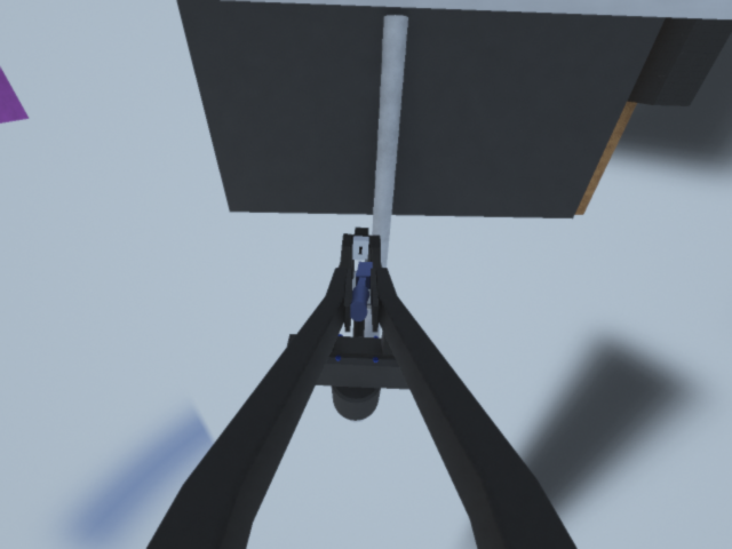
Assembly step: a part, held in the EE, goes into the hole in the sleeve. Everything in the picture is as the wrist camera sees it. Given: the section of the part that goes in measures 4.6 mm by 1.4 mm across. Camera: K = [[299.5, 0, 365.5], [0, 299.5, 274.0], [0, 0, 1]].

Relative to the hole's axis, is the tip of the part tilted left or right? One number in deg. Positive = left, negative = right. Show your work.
Tip at (366, 263)
30 mm back along its center line: (360, 294)
If it were straight, that would be at (365, 294)
The difference has a component of 4.6 px left
At about 2.46 px/mm, that's 4.6 / 2.46 = 1.9 mm
Its back end leans asin(1.9 / 30) = 4° that way, so its tip points right
=> -4
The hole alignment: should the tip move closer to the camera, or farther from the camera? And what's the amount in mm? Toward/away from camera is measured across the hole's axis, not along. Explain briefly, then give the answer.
Tip at (366, 263), hole at (360, 250)
Gap along the axis ≈ 20.3 mm
Pushed straight in, it lands at (366, 247)
Its miss has a component of 3.7 px closer to the camera
Scale that way ≈ 1.66 px/mm
Offset = 3.7 / 1.66 = 2.2 mm
=> farther, 2.2 mm
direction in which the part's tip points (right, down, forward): [0.08, -0.47, 0.88]
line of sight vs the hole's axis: 23 degrees
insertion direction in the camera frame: [0.02, -0.47, 0.88]
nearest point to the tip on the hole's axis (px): (359, 266)
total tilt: 4 degrees
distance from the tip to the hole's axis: 4.1 mm
